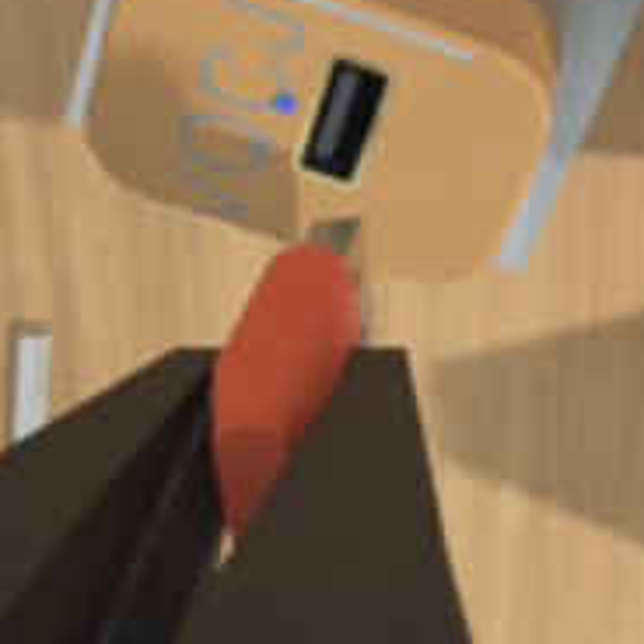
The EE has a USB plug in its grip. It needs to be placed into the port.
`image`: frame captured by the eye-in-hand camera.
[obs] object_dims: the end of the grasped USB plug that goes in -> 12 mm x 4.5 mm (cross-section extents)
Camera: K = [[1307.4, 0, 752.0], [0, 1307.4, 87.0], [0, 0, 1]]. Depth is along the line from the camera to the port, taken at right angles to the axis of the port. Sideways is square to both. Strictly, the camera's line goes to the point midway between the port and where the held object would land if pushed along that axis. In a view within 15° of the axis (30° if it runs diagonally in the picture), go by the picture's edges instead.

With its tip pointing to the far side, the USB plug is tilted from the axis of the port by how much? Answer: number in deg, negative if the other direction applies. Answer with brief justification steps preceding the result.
If it were straight, the USB plug would be seen about 38° from end-on
It's seen about 29° from end-on
Its back end leans 38 - 29 = 9° to the near side, so its tip points to the far side
Final answer: 9
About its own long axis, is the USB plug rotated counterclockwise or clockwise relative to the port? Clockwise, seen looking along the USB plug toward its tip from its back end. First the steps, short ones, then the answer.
Across its tip, its midline runs from (319, 279) to (370, 276)
Matched to the port, that would run from (320, 270) to (369, 285)
So it's rolled about 25° counterclockwise
Final answer: counterclockwise
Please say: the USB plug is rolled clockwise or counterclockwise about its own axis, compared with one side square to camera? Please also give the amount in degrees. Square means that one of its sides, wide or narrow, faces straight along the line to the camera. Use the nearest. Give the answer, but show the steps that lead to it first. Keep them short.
Across its tip, its midline runs from (319, 279) to (370, 276)
Square to the camera, that would run from (320, 270) to (369, 286)
So it's rolled about 25° counterclockwise
Final answer: 25° counterclockwise
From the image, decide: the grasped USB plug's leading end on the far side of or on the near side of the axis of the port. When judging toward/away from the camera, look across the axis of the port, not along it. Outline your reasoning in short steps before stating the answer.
Tip at (345, 278), port at (343, 122)
Gap along the axis ≈ 10.2 mm
Pushed straight in, it lands at (368, 216)
Its miss has a component of 79.8 px to the far side
Scale that way ≈ 8.85 px/mm
Offset = 79.8 / 8.85 = 9.0 mm
Final answer: far side
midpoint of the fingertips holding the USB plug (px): (305, 380)
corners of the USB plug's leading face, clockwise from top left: (311, 219), (363, 216), (377, 334), (327, 338)
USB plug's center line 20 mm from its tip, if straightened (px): (287, 429)
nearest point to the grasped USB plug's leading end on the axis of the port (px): (317, 178)
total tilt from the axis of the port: 9°
